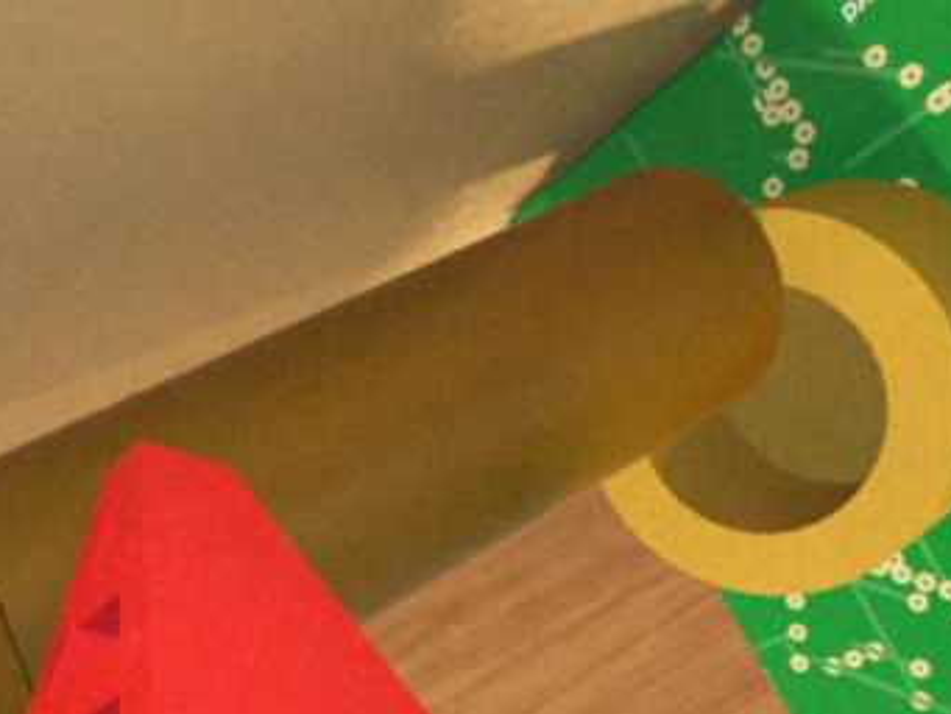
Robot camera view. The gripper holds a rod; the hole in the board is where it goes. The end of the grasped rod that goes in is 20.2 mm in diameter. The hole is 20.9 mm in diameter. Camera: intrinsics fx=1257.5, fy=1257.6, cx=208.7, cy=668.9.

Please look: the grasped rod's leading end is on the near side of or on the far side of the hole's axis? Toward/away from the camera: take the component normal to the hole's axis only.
Far side
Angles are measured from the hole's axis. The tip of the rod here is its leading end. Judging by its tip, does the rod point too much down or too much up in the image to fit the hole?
up
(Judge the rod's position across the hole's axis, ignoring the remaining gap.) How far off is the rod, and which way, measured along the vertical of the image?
11.4 mm toward the top
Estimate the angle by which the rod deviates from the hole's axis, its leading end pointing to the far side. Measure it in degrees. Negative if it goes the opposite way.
-11
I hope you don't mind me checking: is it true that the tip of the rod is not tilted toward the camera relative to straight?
No
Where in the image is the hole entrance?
[753, 412]
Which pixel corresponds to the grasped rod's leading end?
[668, 296]
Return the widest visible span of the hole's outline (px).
254 px
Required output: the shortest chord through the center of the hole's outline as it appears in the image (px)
247 px
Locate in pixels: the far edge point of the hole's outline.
[646, 455]
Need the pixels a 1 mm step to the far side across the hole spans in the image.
11.9
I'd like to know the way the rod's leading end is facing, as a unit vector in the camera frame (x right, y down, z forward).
[0.79, -0.45, 0.42]
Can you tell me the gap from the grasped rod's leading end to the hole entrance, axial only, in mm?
3.8 mm
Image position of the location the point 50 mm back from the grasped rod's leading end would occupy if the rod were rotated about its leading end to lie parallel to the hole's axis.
[226, 464]
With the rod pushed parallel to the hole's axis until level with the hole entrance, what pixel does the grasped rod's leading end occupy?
[691, 287]
